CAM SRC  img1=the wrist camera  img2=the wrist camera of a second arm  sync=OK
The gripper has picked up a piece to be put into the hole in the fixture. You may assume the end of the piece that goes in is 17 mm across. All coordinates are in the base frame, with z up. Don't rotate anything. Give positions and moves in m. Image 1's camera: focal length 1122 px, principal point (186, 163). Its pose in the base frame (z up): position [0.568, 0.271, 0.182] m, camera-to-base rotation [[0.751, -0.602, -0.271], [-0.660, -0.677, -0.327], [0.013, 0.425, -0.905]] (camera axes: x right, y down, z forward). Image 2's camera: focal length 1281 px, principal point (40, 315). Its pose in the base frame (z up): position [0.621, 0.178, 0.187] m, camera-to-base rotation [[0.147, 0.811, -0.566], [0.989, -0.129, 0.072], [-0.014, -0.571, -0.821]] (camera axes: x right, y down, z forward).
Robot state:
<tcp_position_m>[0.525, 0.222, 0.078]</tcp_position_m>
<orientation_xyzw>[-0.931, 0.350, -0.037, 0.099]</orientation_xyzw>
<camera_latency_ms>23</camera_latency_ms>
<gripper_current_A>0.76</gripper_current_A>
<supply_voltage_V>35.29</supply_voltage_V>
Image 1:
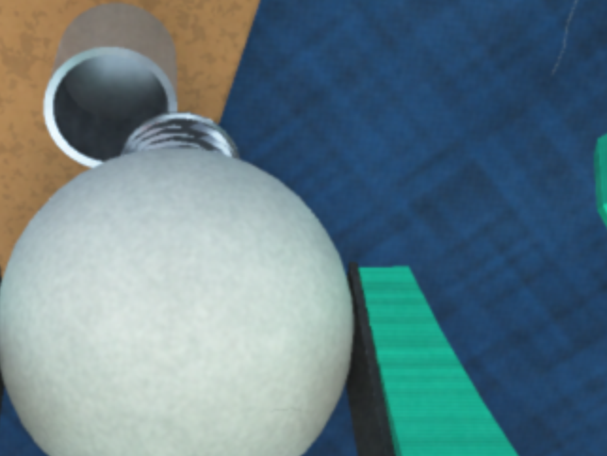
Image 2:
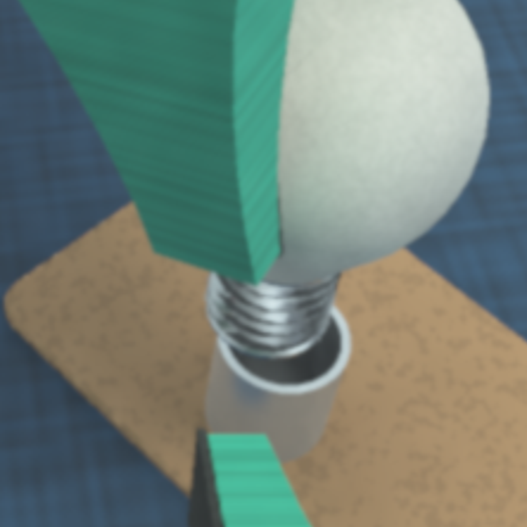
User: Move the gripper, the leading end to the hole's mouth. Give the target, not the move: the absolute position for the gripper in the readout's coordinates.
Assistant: [0.518, 0.229, 0.059]
